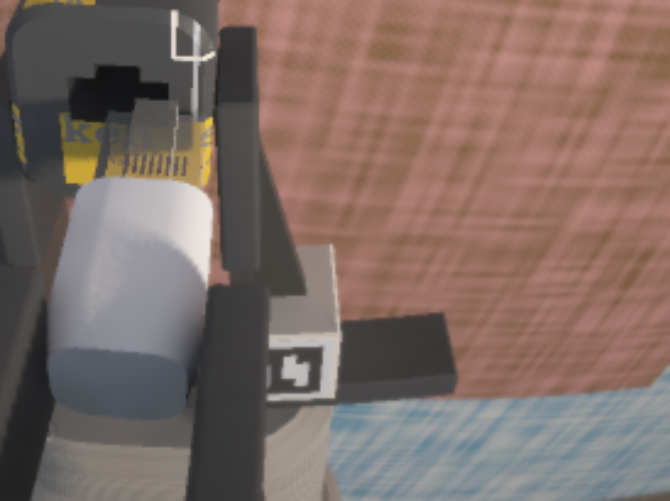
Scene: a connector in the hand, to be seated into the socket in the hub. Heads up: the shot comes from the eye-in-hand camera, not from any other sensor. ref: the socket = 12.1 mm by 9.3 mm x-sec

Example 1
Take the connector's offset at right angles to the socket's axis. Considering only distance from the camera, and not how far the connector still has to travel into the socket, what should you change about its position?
Move it closer to the camera
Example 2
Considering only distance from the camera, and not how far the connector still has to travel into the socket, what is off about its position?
It is too far from the camera
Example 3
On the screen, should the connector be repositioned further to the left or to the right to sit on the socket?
It should be repositioned further to the left.
